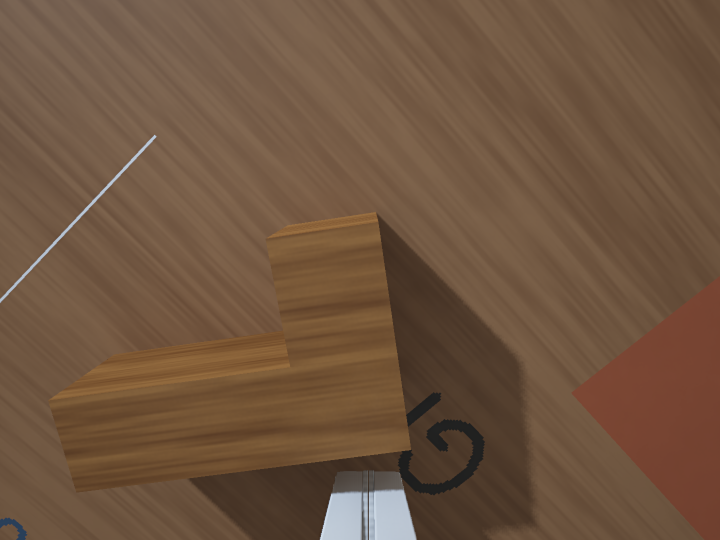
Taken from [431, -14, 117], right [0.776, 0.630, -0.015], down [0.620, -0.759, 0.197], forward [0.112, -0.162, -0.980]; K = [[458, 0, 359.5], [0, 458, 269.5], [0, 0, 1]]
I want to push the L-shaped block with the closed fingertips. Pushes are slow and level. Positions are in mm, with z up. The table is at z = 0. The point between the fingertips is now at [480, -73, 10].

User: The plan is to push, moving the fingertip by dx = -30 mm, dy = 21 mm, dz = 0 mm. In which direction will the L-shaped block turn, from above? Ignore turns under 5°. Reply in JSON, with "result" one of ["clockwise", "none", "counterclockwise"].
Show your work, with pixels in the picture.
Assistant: The push goes from [368, 477] to [326, 350].
In the picture, it goes mostly up.
The center of mass is at [269, 367]. Projected to the push's height, it's at [272, 362].
The push's line passes right of the center of mass.
Pushing up, right of the center of mass, turns it counterclockwise.
Answer: {"result": "counterclockwise"}

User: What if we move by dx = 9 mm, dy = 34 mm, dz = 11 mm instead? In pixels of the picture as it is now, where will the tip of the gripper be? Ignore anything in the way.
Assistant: [489, 429]
